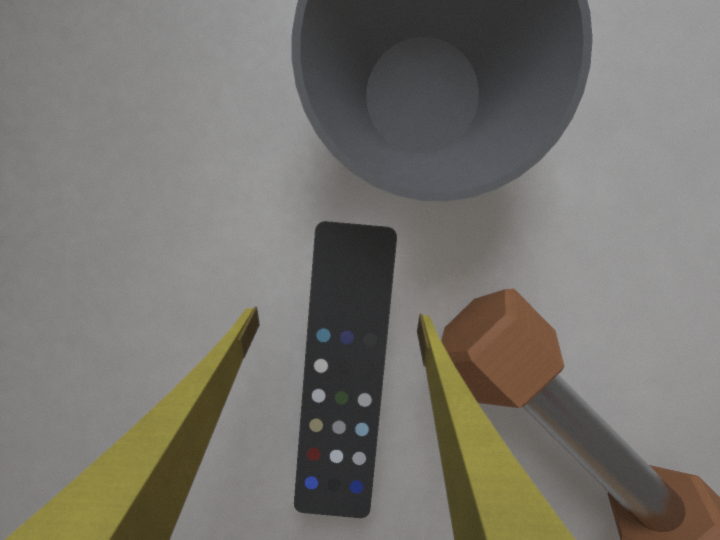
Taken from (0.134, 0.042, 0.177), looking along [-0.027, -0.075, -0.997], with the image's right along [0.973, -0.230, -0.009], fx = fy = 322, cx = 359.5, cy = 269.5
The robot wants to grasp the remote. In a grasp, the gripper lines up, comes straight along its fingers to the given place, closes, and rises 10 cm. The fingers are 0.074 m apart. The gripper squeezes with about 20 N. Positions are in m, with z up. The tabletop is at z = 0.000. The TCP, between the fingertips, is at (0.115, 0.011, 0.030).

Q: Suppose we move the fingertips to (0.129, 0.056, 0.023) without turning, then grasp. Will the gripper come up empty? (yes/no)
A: yes
